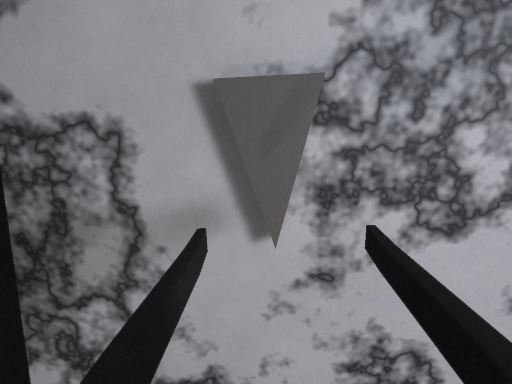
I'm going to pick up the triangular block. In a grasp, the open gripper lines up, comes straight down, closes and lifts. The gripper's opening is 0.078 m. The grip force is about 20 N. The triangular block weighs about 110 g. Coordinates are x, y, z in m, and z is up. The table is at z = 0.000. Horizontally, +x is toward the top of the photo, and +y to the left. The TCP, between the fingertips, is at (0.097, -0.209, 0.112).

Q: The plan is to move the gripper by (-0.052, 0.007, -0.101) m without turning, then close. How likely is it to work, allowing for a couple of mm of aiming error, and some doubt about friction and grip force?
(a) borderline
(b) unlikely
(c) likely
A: a

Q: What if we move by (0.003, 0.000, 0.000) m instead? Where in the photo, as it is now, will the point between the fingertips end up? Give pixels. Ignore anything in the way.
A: (285, 233)

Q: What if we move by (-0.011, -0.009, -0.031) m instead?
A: (297, 233)
